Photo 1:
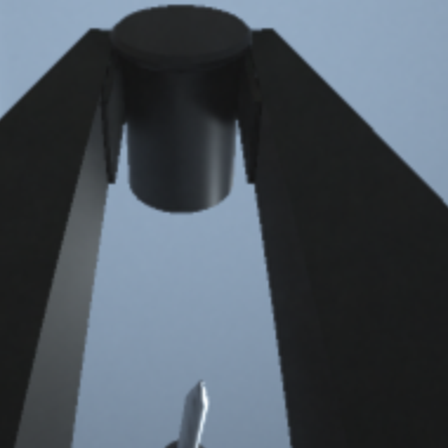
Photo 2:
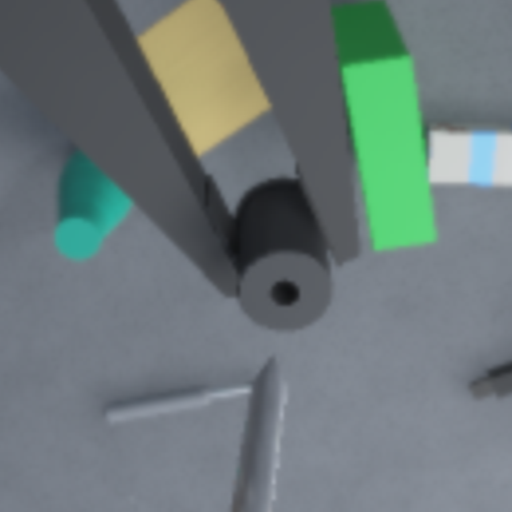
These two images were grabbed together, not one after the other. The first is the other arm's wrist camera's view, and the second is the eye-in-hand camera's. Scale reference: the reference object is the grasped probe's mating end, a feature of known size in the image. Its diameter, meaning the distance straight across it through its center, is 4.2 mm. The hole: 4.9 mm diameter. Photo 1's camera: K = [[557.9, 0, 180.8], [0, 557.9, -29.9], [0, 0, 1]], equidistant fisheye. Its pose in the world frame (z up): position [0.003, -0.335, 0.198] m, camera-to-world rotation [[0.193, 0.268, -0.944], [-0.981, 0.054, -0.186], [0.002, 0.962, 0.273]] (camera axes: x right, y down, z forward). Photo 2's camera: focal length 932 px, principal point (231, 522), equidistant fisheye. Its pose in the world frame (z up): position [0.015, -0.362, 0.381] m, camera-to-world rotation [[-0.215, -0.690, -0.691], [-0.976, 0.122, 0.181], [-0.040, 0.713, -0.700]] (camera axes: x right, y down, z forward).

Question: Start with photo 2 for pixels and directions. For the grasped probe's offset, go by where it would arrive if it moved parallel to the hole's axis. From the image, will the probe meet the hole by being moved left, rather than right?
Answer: No
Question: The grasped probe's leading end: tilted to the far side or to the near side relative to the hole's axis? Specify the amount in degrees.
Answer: 0.0°
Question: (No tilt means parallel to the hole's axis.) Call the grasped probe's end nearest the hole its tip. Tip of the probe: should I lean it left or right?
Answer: Left.
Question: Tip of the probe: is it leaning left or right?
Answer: Right.
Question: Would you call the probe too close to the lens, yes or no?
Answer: Yes
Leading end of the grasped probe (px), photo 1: (200, 381)
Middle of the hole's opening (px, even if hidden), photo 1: (181, 181)
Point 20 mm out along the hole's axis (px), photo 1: (181, 270)
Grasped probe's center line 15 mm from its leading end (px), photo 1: (193, 420)
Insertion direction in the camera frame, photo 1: [0.00, -0.96, -0.29]
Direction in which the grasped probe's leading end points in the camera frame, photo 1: [0.07, -0.96, -0.26]
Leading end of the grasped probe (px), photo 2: (272, 357)
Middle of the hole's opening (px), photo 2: (284, 293)
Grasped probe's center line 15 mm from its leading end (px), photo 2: (261, 437)
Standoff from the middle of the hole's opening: 36.3 mm
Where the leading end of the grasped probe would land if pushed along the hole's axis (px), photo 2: (273, 219)
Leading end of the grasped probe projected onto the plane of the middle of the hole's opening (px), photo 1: (206, 242)
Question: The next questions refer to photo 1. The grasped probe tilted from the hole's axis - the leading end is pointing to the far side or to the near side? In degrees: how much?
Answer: 1.8° to the far side
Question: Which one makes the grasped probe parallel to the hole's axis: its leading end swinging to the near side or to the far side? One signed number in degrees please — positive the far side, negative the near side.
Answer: -1.8
